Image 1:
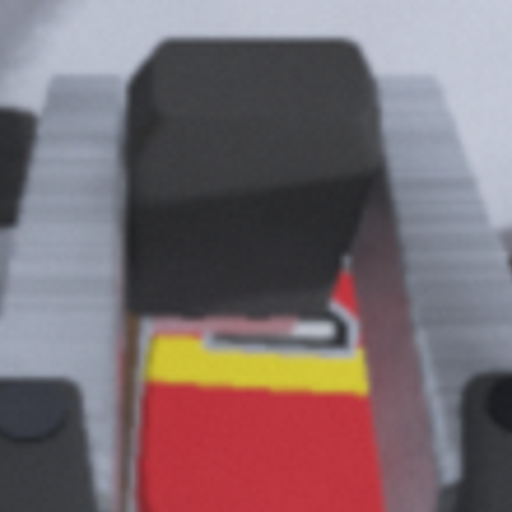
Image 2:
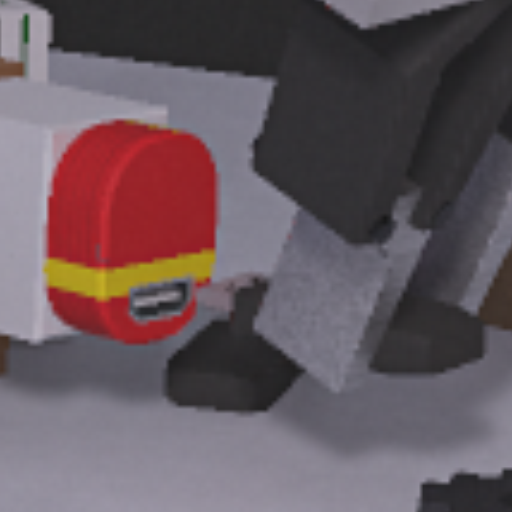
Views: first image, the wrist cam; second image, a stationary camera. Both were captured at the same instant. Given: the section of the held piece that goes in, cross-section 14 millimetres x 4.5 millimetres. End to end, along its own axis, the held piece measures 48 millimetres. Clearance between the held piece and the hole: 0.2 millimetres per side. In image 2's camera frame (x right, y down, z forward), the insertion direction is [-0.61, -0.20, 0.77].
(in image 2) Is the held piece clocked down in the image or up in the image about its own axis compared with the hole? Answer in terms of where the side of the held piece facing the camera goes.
down

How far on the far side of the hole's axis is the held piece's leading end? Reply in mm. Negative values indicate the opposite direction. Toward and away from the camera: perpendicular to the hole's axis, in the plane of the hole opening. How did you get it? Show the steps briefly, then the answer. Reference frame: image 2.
Image 2: tip at (223, 291), hole at (160, 300)
Image 1: tip at (222, 313), hole at (280, 324)
Let g be the gap along the axis, d the offset away from image 2's camera, and s the offset downward in image 2
s ≈ -4.0 mm
In image 2 it looks 9.7 mm out along the axis: 0.77 g + 0.63 d = 9.7
In image 1 it looks -5.9 mm across the axis (right is positive): -1.0 d + 0.04 s = -5.9
Solving: g = 7.9 mm, d = 5.7 mm
=> 5.7

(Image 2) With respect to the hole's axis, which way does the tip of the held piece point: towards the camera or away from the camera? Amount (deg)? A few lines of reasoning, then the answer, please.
Tip at (223, 291)
30 mm back along its center line: (367, 326)
If it were straight, that would be at (365, 327)
The difference has a component of 1.8 px away from the camera
At about 3.74 px/mm, that's 1.8 / 3.74 = 0.5 mm
Its rear end leans asin(0.5 / 30) = 1° that way, so its tip points towards the camera
=> towards, 1°

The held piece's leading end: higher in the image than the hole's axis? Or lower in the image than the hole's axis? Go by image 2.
higher
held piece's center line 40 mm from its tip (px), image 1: (252, 127)
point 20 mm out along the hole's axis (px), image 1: (304, 251)
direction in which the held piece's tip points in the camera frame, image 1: [-0.01, 0.53, 0.85]
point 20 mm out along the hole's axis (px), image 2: (252, 323)
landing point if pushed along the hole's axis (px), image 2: (187, 282)
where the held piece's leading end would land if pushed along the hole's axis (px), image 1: (216, 339)
